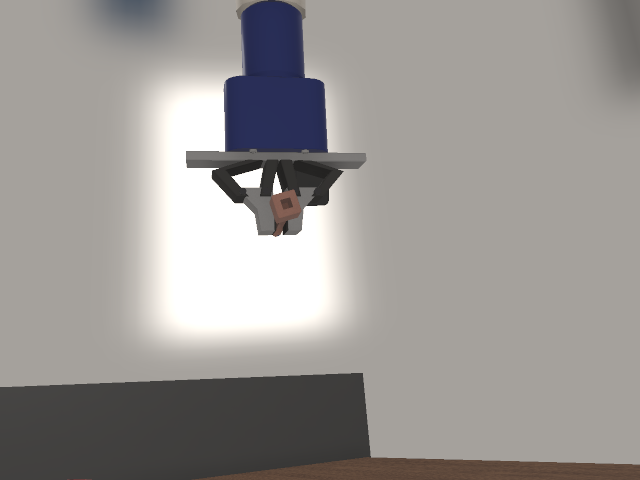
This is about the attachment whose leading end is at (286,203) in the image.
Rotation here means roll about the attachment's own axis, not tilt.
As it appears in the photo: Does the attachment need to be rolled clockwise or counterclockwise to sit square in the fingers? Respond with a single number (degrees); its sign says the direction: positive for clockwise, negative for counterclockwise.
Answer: 16
